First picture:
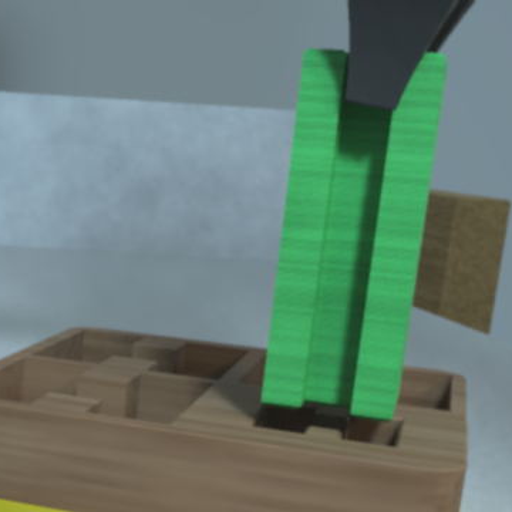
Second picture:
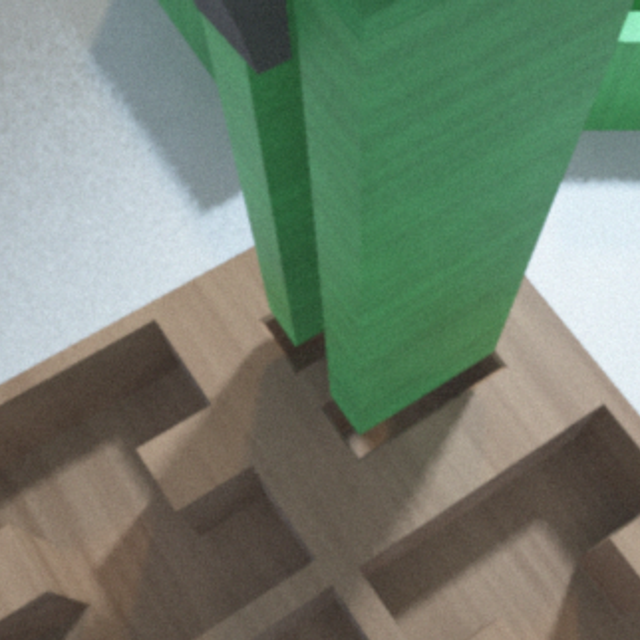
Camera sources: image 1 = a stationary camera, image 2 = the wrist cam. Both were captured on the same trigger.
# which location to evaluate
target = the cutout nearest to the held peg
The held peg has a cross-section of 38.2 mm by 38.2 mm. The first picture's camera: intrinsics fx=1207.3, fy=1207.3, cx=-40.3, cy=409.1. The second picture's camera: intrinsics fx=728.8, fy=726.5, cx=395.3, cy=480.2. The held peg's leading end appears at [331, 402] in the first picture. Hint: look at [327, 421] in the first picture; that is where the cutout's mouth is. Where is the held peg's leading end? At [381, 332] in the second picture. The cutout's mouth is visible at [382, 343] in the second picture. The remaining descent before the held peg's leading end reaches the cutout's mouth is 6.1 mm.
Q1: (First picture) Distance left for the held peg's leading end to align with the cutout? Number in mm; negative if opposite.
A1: 0.2
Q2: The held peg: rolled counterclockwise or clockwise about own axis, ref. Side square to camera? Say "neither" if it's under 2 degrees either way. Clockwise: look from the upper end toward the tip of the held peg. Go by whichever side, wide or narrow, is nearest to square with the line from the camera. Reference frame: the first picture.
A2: clockwise
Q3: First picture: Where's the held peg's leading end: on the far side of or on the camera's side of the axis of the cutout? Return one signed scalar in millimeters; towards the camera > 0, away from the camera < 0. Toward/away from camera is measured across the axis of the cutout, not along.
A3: -0.4
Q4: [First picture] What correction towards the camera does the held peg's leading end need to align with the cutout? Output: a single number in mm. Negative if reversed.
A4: 0.4
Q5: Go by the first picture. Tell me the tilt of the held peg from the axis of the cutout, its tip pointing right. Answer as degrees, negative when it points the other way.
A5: 0
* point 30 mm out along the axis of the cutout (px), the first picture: [340, 327]
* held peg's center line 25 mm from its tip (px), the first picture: [341, 324]
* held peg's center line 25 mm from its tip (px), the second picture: [385, 273]
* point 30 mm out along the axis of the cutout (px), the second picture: [387, 276]
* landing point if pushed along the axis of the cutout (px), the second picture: [380, 344]
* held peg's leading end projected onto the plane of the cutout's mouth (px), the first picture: [328, 421]
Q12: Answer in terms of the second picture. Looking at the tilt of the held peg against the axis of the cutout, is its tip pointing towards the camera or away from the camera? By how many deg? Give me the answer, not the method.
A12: 0 degrees
